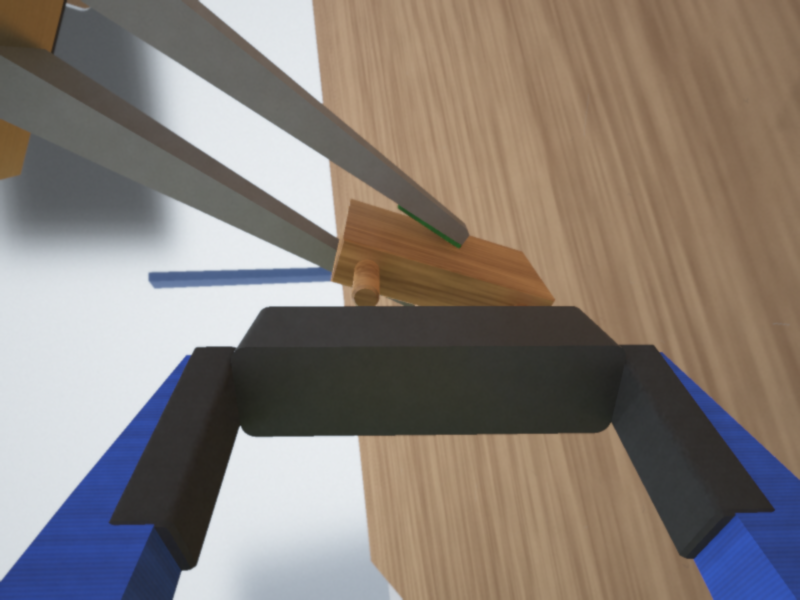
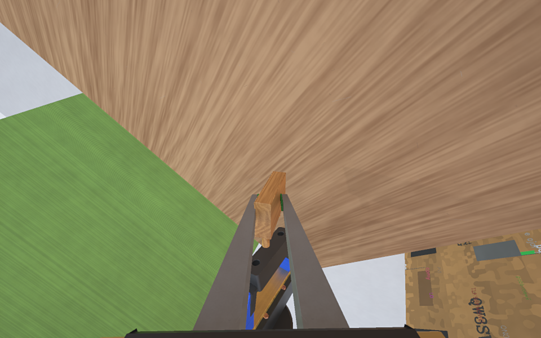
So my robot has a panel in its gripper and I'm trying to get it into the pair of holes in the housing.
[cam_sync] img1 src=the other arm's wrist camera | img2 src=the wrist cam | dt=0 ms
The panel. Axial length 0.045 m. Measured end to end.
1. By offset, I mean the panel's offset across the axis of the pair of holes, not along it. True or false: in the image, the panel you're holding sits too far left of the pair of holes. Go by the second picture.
False

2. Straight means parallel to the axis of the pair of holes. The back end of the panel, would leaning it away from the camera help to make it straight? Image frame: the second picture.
Yes

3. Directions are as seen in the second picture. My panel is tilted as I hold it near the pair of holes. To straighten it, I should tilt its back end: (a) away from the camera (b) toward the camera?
a

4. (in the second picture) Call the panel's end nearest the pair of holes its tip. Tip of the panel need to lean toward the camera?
Yes

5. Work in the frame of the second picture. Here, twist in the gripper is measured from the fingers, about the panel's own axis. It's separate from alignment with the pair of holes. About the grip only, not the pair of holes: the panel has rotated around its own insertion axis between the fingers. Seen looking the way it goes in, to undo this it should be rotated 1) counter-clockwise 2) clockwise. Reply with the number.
1

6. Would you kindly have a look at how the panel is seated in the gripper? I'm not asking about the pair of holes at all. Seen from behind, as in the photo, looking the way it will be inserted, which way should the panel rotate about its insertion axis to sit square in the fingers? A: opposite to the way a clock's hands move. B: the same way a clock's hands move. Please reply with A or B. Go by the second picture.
A

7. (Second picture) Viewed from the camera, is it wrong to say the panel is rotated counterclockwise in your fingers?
Yes

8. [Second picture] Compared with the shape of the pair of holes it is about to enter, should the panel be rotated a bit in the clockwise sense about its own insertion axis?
Yes

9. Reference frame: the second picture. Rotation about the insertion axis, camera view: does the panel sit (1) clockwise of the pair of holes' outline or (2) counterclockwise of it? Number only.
2

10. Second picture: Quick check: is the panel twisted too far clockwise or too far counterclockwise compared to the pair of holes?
counterclockwise

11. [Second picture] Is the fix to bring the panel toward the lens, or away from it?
Toward the lens, 6 mm.

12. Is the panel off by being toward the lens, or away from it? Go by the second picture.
Away from the lens, 6 mm.

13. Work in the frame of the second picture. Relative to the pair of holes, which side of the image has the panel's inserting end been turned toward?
Left

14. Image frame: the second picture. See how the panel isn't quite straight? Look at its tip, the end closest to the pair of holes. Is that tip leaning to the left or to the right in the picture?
Left

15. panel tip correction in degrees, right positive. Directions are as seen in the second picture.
7
